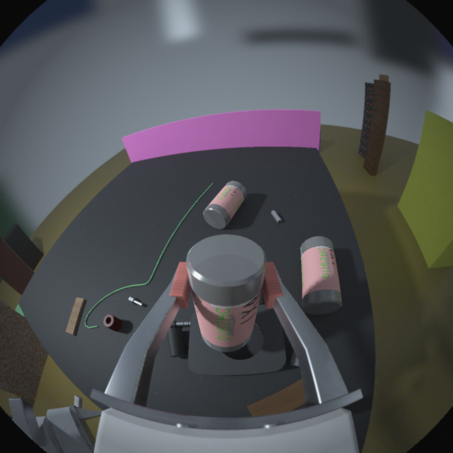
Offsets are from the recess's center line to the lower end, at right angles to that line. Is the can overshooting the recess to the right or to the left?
left

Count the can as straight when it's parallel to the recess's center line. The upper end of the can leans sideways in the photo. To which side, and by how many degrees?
Right, 9°

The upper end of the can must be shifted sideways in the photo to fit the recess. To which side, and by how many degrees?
Left, 9°

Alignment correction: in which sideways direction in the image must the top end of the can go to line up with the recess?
Left

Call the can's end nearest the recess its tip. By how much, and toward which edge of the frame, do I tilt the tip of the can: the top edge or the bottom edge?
15° toward the top edge

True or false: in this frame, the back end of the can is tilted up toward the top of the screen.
True

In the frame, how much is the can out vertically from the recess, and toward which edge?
4.0 mm, toward the top edge

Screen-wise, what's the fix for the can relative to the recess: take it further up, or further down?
Take it further down on the screen.
